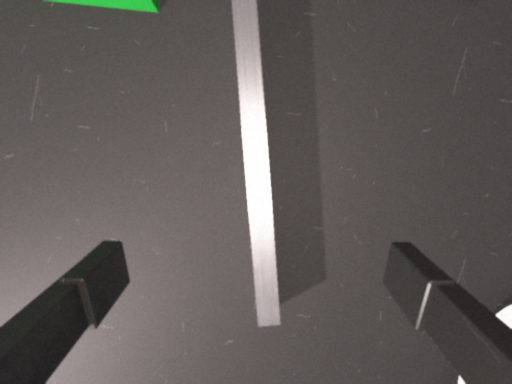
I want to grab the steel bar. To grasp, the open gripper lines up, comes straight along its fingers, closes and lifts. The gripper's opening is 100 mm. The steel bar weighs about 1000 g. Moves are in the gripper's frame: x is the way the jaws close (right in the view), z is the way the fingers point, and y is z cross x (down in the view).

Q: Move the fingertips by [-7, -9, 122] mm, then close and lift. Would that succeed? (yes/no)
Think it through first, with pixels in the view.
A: Open fingertips: [188, 165] and [307, 165]
Their height above the table: 14 mm
Way in: clear.
The fingers overlap it by 18 mm from their tips.
Width at the pads: 19 mm
Once gripped, the pads press on it head-on.
Weight: about 1000 g
Center of mass: [257, 170]
The pads can hold that.
Answer: yes
